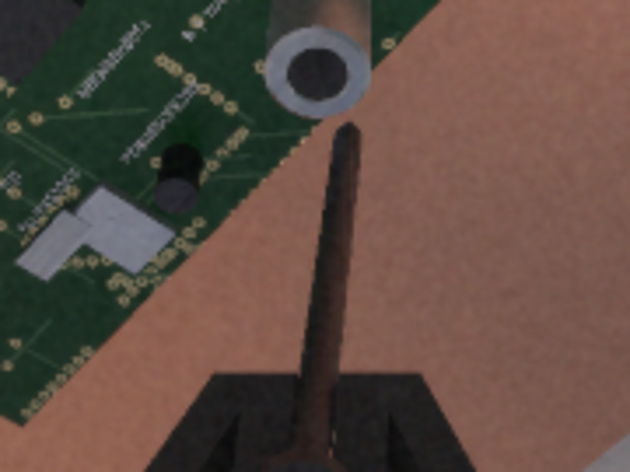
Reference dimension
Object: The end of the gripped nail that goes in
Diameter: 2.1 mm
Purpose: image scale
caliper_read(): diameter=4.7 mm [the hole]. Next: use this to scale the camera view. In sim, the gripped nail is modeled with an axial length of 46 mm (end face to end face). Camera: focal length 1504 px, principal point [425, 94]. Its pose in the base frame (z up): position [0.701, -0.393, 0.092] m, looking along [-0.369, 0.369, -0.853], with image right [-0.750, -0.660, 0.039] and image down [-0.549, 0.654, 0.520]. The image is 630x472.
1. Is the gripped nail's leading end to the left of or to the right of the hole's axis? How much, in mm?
right, 2.5 mm

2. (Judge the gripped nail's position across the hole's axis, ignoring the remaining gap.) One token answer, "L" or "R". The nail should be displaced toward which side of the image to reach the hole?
L

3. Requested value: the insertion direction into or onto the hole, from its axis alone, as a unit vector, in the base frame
[0.00, 0.00, -1.00]

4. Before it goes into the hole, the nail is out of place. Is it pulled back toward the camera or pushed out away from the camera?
Pushed out

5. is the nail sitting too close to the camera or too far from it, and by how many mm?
too far from the camera, 1.7 mm

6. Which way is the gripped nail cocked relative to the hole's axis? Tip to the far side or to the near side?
far side

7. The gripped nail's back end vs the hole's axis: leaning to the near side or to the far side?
near side

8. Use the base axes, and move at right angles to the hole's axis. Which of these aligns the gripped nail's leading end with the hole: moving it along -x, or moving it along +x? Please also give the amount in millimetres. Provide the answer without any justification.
+x, 3.0 mm

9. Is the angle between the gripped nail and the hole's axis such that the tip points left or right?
right

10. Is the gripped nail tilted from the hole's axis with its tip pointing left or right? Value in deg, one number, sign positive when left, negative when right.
-3

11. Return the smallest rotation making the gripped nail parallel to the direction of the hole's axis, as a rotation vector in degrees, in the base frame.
[-6, -8, 0]
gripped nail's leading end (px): [350, 121]
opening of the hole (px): [317, 76]
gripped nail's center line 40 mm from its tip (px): [312, 425]
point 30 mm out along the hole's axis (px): [306, 336]
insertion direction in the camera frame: [-0.04, -0.52, 0.85]
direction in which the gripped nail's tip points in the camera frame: [0.00, -0.36, 0.93]
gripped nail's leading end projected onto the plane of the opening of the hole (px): [350, 95]
